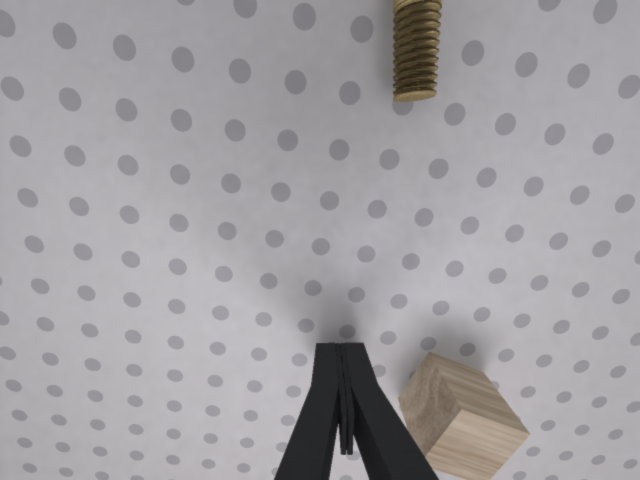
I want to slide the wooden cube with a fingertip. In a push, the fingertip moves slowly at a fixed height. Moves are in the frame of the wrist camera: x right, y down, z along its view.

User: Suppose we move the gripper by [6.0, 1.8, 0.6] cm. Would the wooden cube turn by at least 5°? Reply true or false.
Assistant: true

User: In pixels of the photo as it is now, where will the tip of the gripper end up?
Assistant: [449, 388]

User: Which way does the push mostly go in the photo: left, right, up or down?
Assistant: right

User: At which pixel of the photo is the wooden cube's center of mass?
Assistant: [454, 413]

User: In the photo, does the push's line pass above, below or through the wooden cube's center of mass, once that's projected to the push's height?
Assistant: Above it

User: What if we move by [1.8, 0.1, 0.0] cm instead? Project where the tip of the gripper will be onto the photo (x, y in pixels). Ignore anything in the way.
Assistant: [375, 362]

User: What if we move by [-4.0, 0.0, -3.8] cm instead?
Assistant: [240, 404]

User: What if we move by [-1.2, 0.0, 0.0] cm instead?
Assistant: [316, 360]

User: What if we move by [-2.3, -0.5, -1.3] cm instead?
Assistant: [293, 361]
